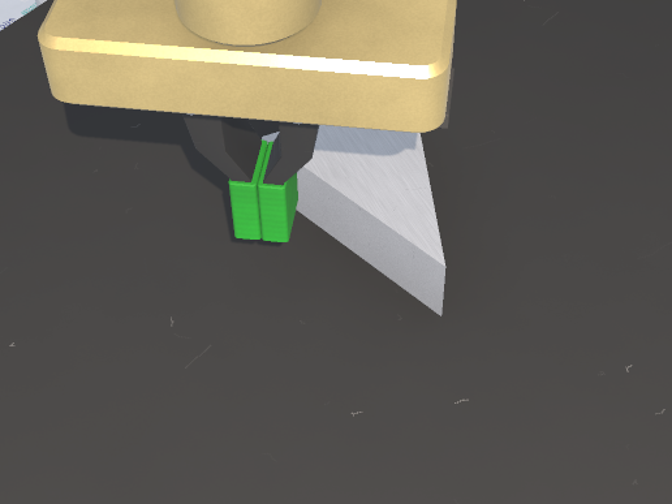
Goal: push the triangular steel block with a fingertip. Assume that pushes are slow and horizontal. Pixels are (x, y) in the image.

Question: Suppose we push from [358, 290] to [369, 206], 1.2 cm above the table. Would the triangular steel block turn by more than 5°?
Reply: Yes.
